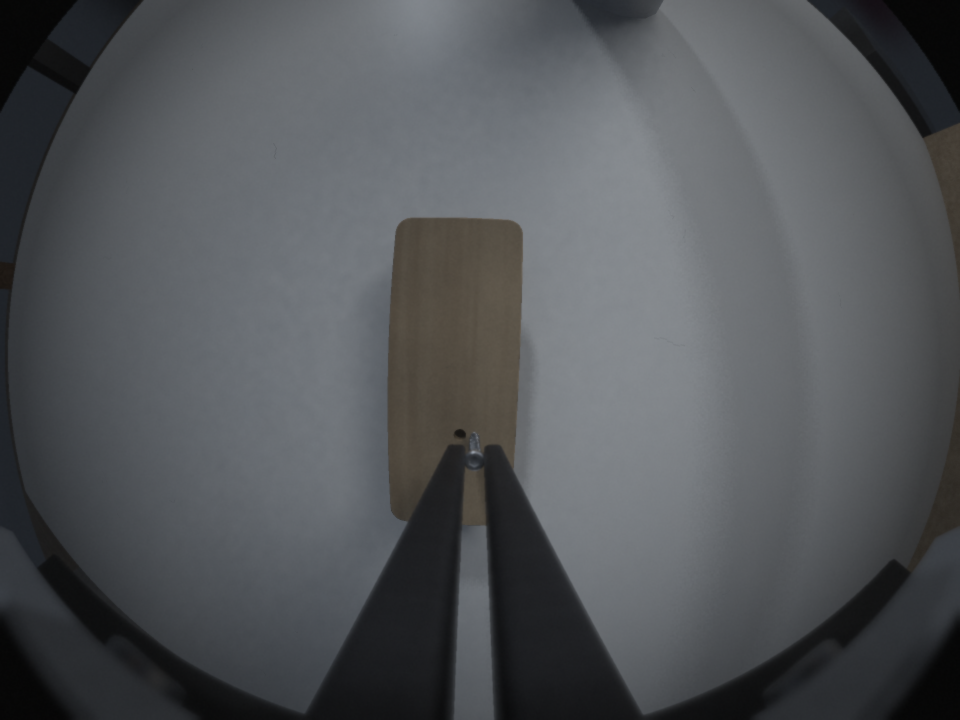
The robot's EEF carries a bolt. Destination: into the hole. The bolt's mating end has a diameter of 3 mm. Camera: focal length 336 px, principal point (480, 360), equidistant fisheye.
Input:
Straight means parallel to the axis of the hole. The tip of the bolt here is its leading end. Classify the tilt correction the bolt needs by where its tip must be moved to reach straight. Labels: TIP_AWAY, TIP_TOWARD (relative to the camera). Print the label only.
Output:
TIP_TOWARD

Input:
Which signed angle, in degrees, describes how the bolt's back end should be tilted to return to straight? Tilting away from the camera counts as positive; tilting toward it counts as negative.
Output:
+4°

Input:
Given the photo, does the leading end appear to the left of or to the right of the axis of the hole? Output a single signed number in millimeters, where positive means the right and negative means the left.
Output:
4.5

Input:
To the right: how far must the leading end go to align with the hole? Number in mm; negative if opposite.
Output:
-4.5

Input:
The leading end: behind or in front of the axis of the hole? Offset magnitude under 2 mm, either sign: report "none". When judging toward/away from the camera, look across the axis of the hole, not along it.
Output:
none

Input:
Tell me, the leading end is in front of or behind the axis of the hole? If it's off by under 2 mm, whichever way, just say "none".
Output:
none
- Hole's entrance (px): (459, 435)
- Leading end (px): (474, 437)
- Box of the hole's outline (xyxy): [453, 429, 466, 441]
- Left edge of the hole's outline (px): (453, 434)
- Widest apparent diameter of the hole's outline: 13 px
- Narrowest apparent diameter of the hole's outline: 12 px
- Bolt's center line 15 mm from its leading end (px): (474, 449)
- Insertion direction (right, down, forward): [-0.01, -0.05, 1.00]
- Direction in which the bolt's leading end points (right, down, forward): [-0.01, 0.02, 1.00]
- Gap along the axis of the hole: 2.6 mm
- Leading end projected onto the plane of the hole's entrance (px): (474, 434)
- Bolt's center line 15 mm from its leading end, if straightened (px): (474, 452)
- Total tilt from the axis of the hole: 4°
